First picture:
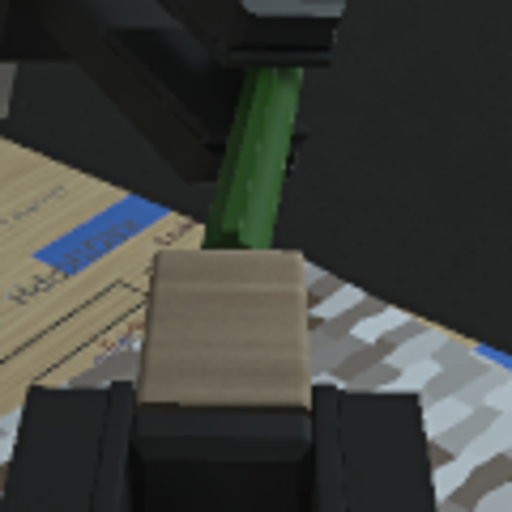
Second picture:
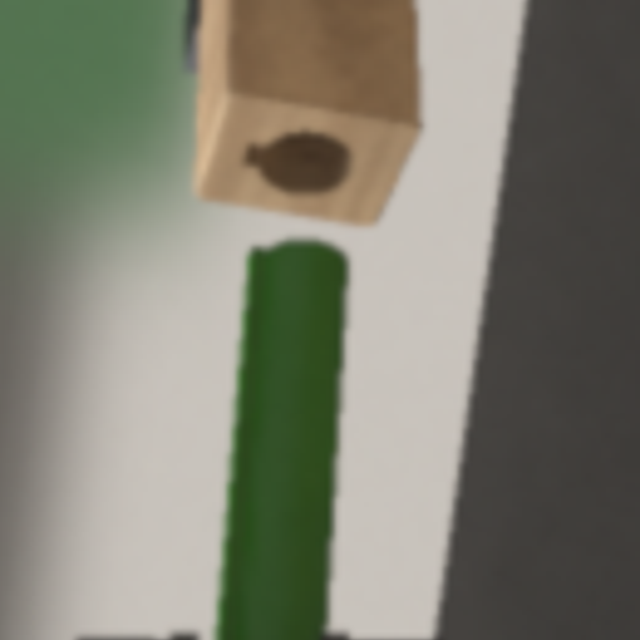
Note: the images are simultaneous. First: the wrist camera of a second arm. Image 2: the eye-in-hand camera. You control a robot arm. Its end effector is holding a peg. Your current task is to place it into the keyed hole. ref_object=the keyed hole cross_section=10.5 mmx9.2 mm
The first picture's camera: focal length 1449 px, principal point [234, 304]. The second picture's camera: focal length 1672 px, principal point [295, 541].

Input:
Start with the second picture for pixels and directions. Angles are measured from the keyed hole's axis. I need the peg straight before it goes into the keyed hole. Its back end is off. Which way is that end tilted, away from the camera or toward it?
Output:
Away from the camera.

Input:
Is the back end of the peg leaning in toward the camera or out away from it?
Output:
away

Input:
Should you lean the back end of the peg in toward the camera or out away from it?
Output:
toward

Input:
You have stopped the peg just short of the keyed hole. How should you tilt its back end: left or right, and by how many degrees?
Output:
Right, 4°

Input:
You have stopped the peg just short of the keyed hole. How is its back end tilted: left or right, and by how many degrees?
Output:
Left, 4°
